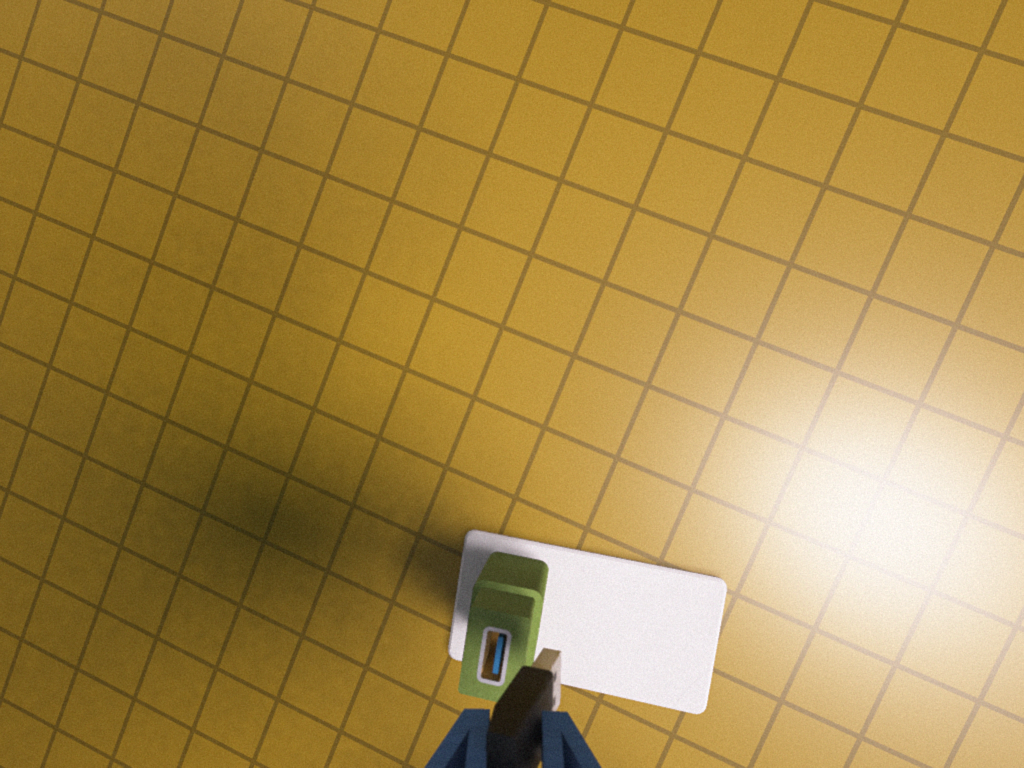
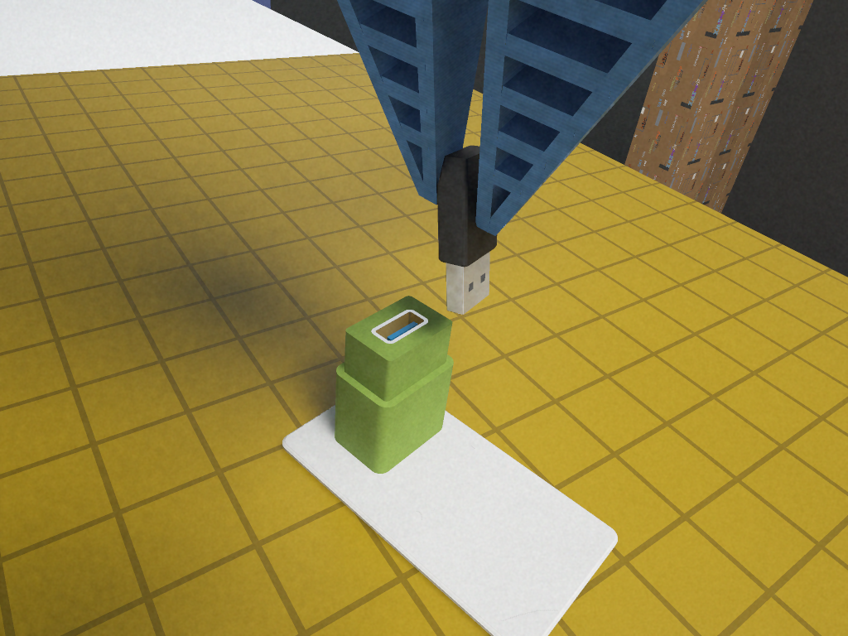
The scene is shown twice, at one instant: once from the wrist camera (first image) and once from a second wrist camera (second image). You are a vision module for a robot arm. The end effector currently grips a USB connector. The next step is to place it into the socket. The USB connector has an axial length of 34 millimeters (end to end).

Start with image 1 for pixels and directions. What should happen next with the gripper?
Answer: Swing the USB connector's tail end 11.8° right, pivoting on its leading end. Turn it 7.5° clockwise, as seen from its tail end. Shift the USB connector 14 mm left and 7 mm farther from the camera. Then push it straight in.
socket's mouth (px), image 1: (493,656)
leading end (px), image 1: (551,674)
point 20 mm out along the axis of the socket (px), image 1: (478,702)
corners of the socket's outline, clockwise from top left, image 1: (487,629), (507,634), (500,682), (480,677)
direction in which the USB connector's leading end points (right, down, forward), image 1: [0.33, 0.03, 0.95]
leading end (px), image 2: (468,302)
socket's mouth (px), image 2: (400,326)
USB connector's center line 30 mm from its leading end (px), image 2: (468,172)
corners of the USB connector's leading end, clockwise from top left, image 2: (446,310), (473,291), (489,295), (463,315)
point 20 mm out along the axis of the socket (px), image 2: (407,256)
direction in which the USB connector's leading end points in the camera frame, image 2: [0.03, 0.88, 0.47]
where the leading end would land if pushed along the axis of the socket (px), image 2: (460,345)
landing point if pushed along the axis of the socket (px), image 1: (554,647)
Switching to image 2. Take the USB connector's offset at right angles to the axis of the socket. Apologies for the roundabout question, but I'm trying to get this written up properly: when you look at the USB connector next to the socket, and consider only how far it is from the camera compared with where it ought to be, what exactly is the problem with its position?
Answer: It's too close to the camera
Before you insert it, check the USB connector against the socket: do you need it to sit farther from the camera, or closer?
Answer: Farther
